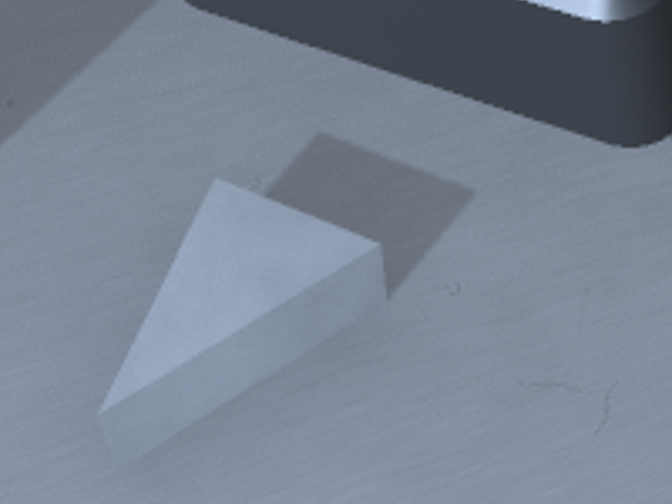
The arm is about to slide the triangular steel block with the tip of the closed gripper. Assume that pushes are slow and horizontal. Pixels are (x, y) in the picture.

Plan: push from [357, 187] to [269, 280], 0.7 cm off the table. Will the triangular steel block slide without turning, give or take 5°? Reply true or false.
true
